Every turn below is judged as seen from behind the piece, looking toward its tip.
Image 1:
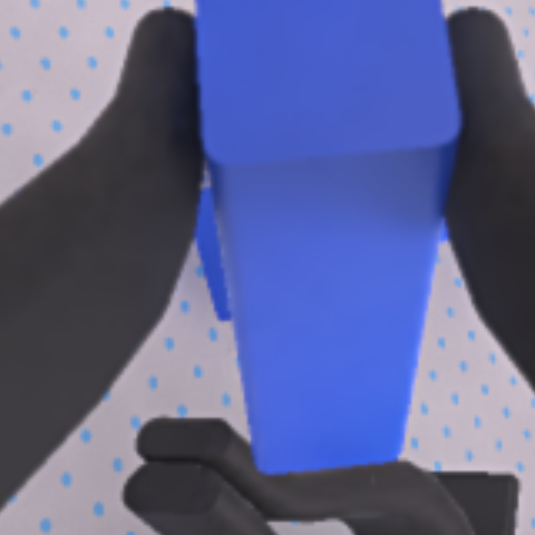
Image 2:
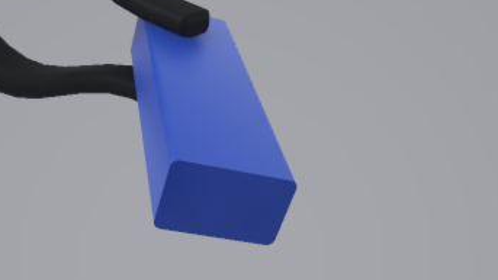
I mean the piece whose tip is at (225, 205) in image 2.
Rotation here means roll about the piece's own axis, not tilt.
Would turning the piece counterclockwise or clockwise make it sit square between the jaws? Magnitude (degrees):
Clockwise, 6 degrees
